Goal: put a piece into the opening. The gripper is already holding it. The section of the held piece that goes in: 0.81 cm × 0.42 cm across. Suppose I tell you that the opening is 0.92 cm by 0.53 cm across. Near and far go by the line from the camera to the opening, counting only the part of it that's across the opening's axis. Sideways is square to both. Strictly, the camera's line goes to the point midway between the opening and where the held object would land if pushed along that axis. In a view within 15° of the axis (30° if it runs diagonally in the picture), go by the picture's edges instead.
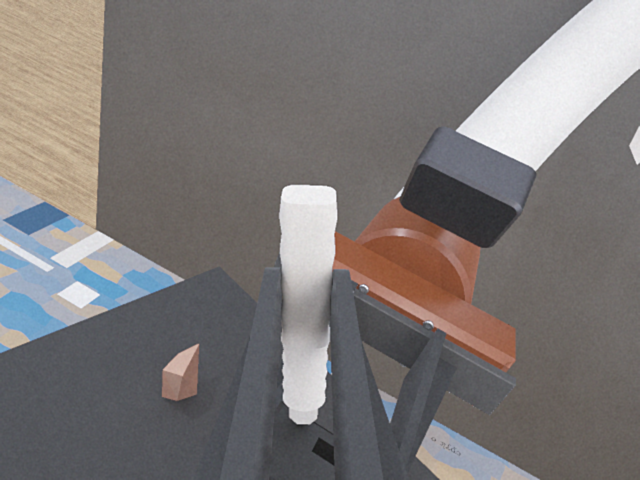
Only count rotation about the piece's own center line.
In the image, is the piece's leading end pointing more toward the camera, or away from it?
Away
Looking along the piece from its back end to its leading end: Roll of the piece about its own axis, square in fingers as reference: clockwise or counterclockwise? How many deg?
Clockwise, 2°
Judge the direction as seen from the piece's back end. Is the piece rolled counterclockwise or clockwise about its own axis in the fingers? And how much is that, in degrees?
Clockwise, 2°
